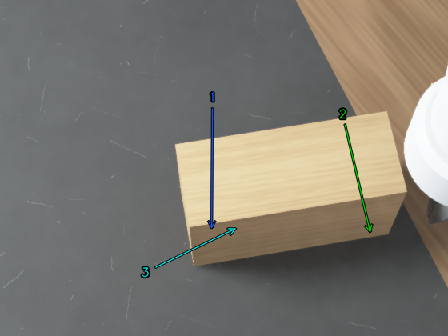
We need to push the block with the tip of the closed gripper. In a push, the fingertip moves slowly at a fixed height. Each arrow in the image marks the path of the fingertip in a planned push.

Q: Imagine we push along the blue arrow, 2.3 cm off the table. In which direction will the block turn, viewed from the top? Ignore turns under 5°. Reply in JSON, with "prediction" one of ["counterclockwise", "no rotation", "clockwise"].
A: {"prediction": "counterclockwise"}
